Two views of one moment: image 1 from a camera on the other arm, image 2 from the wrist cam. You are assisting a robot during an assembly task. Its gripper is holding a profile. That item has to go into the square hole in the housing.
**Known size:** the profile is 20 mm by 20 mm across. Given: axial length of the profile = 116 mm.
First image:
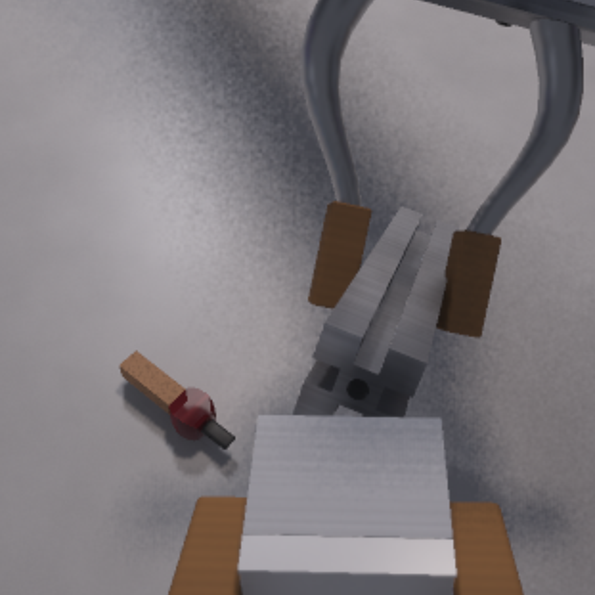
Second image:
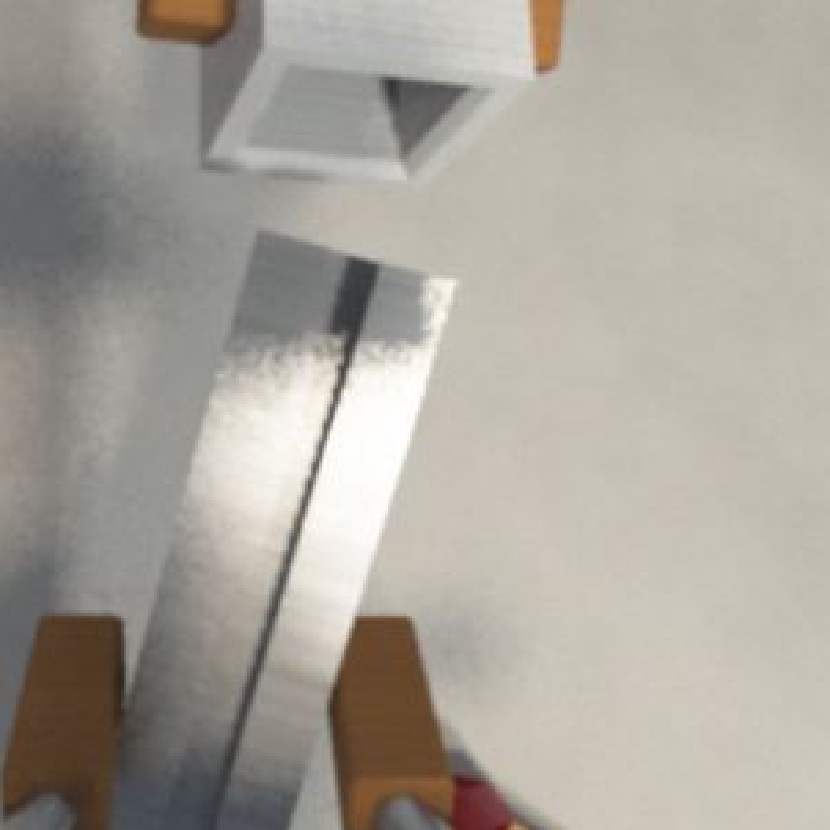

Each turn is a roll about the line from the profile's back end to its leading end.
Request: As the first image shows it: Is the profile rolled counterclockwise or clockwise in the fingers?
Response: Clockwise
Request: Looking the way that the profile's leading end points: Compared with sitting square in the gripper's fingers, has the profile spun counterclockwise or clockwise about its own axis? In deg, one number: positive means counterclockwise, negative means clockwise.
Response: +5
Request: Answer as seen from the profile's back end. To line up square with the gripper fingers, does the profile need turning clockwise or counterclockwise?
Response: Clockwise
